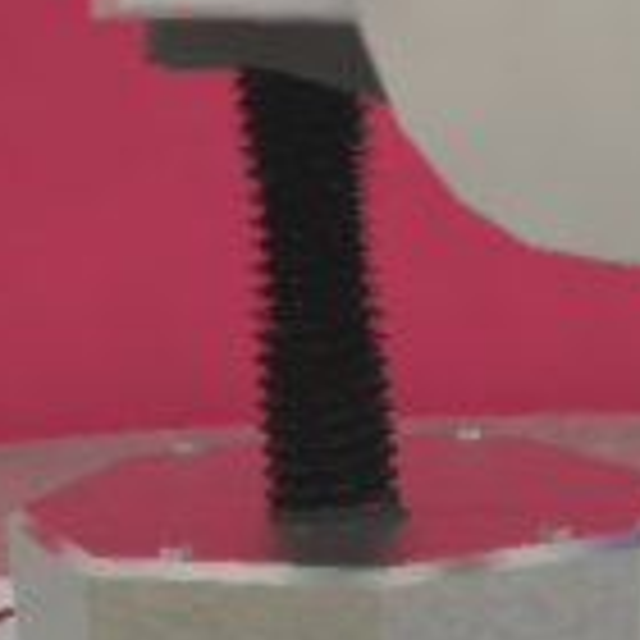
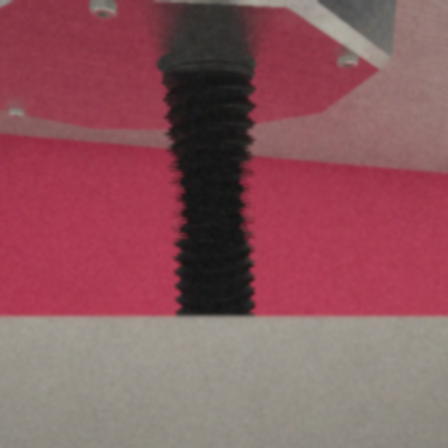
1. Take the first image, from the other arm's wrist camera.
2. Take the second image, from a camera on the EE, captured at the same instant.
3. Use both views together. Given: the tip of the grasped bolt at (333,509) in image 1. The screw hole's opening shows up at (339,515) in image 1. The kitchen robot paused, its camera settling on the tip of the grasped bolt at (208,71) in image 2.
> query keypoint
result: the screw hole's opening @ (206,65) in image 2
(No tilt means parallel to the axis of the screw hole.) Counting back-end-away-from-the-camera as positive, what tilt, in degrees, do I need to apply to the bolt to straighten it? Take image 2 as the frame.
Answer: -4.1 degrees

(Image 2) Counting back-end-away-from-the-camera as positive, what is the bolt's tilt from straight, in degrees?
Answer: 4.1 degrees

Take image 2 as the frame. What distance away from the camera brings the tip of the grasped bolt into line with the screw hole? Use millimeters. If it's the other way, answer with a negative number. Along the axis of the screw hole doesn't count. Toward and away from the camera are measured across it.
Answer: -1

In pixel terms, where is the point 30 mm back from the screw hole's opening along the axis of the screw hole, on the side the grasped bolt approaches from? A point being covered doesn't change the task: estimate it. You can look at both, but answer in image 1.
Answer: (335,304)

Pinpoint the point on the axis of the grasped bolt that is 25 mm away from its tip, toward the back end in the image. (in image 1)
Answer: (319,334)

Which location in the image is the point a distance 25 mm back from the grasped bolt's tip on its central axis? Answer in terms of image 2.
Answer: (212,201)

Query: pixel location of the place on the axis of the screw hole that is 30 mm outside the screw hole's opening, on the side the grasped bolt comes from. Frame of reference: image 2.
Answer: (208,220)

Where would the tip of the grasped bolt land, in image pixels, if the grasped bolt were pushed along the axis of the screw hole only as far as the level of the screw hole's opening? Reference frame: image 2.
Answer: (208,67)

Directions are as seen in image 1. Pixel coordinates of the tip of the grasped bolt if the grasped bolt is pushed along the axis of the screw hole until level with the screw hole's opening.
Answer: (333,515)
